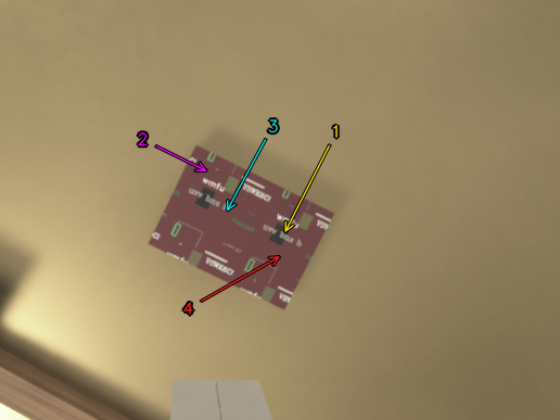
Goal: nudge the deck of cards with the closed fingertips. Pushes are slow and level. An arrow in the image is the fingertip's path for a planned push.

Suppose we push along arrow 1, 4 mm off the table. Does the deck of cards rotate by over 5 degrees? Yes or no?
Yes
